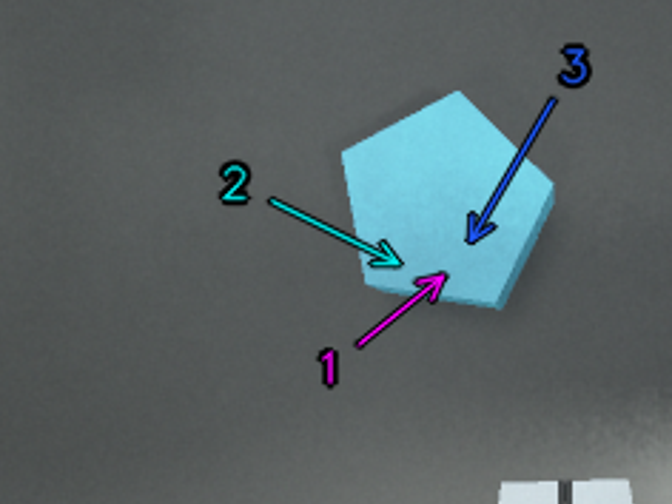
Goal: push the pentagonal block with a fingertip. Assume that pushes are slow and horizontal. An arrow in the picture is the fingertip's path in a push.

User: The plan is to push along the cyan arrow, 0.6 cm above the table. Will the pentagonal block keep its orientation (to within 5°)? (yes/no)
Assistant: no

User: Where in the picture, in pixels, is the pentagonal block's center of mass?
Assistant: [449, 211]

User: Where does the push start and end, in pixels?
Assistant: From [271, 201] to [397, 263]
